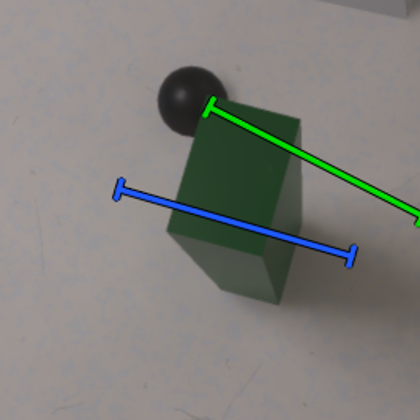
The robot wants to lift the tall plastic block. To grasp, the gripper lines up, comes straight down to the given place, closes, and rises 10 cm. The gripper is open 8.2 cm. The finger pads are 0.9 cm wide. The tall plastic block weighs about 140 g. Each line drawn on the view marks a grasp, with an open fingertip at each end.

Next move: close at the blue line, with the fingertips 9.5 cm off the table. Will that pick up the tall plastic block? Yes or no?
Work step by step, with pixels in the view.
Open fingertips: (118, 189) and (351, 256)
Way in: clear.
The fingers overlap it by 3.5 cm from their tips.
Width at the pads: 2.8 cm
Once gripped, the pads press on it head-on.
Weight: about 140 g
Center of mass: (251, 225), 0.7 cm horizontally from the middle of where it's gripped
The pads can hold that.
Answer: Yes
